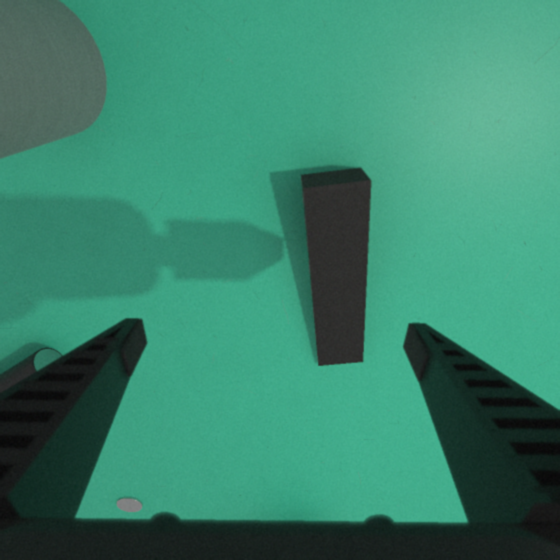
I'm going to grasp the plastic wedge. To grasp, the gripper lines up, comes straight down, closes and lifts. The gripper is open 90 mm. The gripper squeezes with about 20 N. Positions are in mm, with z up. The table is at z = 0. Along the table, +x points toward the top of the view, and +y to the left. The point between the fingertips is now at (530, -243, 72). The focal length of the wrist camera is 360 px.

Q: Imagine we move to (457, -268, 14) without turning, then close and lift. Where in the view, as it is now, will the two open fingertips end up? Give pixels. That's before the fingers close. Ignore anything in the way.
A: (243, 366) and (395, 369)

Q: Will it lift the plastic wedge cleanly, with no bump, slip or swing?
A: No

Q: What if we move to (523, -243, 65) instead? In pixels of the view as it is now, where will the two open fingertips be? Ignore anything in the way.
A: (154, 336) and (396, 339)
